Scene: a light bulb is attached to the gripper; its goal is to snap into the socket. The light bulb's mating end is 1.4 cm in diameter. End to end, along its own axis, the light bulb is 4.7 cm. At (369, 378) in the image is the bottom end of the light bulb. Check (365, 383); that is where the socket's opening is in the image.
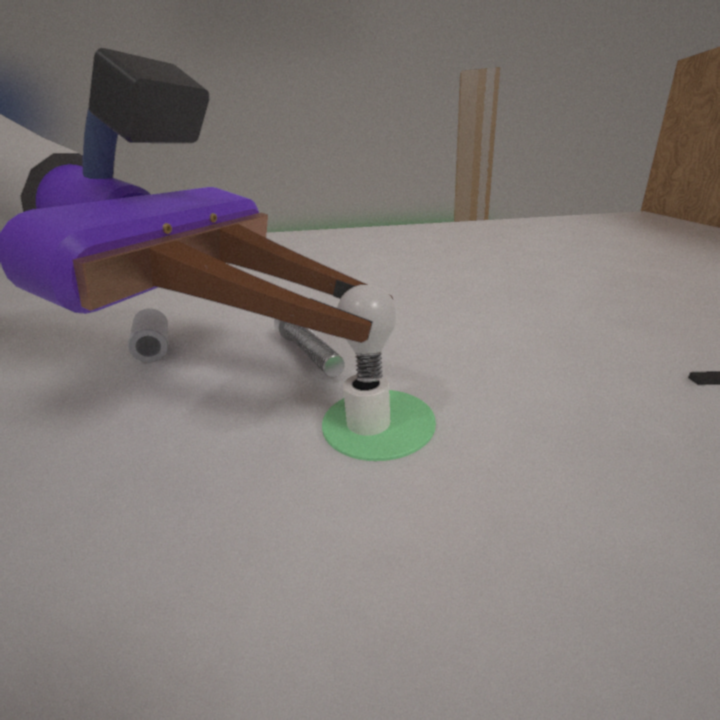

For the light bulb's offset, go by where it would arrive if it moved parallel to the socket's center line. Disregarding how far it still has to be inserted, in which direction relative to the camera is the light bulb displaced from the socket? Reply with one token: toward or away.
toward

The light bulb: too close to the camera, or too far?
Too close

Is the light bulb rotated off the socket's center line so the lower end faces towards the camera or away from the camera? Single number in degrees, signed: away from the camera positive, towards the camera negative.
-16

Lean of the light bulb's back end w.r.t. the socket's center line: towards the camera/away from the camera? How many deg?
16° away

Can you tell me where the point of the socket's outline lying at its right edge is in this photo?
(380, 382)

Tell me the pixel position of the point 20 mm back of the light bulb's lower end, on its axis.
(367, 339)

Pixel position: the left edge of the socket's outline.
(351, 384)

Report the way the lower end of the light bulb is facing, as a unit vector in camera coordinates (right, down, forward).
[0.06, 0.98, 0.19]

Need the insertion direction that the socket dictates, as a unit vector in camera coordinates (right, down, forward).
[0.07, 0.89, 0.46]

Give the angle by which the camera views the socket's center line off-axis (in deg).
59

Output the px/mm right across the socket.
1.9

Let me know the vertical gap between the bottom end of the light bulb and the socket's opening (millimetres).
4.3

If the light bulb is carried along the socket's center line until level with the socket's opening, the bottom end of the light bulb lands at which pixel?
(370, 385)
